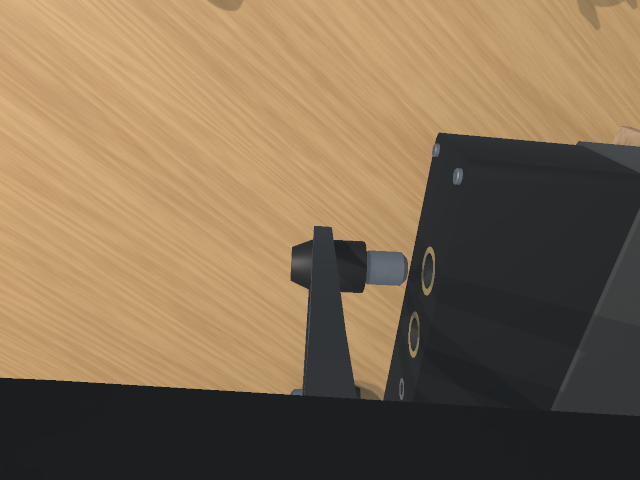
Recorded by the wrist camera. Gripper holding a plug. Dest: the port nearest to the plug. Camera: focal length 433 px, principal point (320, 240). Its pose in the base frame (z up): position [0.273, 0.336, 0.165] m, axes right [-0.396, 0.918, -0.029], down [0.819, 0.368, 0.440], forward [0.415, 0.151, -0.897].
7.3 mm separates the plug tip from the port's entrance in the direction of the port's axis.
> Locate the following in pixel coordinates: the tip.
(405, 269)

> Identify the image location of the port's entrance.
(428, 271)

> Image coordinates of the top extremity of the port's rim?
(429, 253)

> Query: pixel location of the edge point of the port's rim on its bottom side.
(426, 288)

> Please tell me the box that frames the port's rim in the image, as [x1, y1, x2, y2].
[423, 253, 433, 288]

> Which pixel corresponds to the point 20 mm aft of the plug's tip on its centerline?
(344, 266)

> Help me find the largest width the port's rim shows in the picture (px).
36

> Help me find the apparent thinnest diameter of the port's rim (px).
9

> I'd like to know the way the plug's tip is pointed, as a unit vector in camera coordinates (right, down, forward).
[1.00, 0.05, 0.05]

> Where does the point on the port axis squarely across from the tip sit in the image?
(405, 269)

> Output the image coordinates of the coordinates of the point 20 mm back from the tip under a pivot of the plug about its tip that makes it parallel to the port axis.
(344, 263)

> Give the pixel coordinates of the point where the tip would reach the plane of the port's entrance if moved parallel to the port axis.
(427, 270)

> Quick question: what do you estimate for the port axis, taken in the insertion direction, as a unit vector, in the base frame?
[-0.32, 0.95, 0.00]

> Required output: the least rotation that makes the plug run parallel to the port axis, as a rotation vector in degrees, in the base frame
[3, 1, -1]

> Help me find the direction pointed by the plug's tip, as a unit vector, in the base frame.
[-0.33, 0.94, -0.06]

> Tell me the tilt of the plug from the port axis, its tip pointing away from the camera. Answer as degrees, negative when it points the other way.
+2

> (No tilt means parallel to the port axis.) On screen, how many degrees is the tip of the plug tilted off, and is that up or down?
2°, up

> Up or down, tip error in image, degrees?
Up 2°

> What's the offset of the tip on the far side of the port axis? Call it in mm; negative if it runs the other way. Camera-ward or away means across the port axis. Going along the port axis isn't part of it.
+1.2

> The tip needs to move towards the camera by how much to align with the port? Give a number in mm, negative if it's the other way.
+1.2
